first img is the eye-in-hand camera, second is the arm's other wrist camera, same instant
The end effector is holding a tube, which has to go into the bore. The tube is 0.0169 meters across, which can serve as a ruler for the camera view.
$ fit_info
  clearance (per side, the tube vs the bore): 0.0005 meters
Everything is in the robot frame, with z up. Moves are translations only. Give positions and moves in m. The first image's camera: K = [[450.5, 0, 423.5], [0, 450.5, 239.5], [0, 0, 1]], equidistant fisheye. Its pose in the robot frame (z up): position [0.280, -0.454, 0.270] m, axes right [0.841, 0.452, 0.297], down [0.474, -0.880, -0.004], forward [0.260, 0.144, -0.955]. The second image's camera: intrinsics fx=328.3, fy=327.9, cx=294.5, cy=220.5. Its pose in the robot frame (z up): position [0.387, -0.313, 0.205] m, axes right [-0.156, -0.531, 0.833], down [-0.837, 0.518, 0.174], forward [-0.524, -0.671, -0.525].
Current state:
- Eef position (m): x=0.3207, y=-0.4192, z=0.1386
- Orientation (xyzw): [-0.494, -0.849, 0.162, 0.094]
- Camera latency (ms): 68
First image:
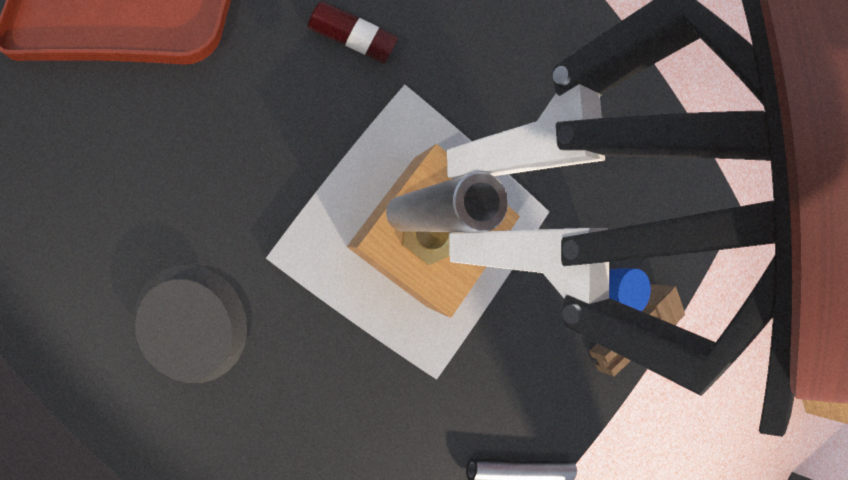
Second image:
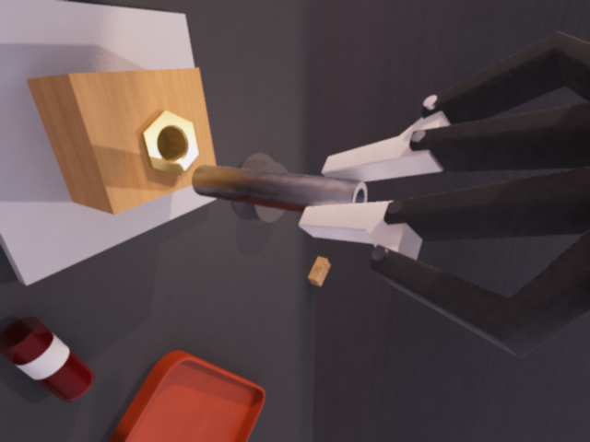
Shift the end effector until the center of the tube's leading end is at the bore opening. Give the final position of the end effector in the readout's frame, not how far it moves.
x=0.3410, y=-0.4176, z=0.1259

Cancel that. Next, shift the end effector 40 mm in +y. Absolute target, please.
x=0.3207, y=-0.3792, z=0.1386
